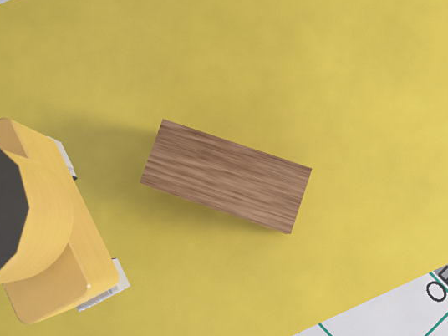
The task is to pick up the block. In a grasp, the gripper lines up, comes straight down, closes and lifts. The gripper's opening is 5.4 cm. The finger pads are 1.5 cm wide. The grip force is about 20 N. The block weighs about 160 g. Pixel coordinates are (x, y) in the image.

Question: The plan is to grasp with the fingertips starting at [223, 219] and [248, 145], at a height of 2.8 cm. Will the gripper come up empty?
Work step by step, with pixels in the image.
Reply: Way in: clear.
The fingers overlap it by 3.1 cm from their tips.
Width at the pads: 4.3 cm
Once gripped, the pads press on it head-on.
Weight: about 160 g
Center of mass: [228, 179], 0.6 cm horizontally from the middle of where it's gripped
The pads can hold that.
Answer: No
